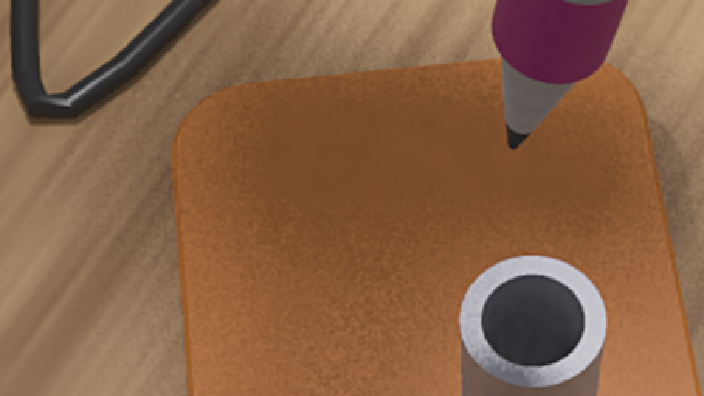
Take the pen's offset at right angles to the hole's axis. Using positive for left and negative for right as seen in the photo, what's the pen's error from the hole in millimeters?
+2.8 mm

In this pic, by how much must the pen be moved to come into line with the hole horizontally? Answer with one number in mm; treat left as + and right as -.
-2.8 mm

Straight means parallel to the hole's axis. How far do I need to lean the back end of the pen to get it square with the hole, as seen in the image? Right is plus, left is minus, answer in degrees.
-9.3°

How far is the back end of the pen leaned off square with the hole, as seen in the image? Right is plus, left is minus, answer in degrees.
9.3°

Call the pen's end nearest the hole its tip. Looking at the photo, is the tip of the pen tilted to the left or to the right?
To the left.
